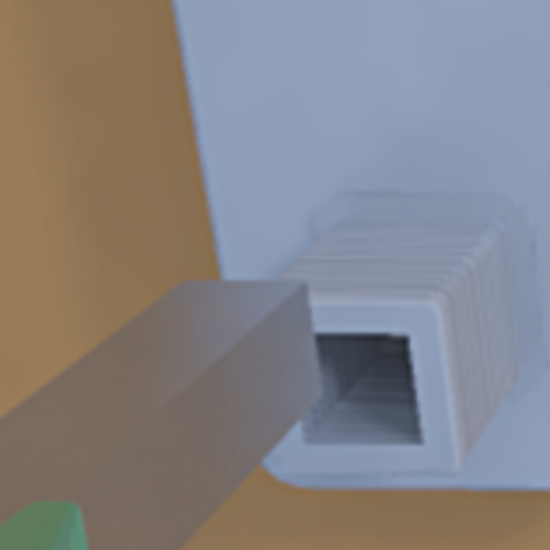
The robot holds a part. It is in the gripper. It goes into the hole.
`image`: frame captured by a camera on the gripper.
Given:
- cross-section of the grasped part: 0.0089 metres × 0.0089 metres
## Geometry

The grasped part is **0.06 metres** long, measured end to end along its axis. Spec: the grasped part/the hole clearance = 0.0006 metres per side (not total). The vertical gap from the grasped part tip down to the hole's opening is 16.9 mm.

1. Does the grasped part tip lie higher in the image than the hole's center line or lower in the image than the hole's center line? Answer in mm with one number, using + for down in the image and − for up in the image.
-11
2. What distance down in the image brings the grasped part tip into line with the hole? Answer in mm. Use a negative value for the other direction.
11
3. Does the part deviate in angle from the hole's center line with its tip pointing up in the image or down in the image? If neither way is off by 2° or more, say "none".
down
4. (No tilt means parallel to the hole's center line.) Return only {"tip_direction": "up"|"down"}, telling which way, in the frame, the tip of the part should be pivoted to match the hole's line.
{"tip_direction": "up"}
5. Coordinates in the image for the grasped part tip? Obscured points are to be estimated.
(254, 338)
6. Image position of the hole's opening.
(355, 389)
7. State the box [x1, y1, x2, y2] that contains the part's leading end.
[183, 280, 322, 395]
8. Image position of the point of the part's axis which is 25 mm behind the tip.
(104, 473)
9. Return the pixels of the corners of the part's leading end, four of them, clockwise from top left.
(183, 280), (307, 280), (322, 395), (202, 395)
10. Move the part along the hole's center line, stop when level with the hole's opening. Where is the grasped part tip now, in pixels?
(332, 260)
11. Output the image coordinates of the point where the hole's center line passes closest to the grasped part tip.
(281, 479)
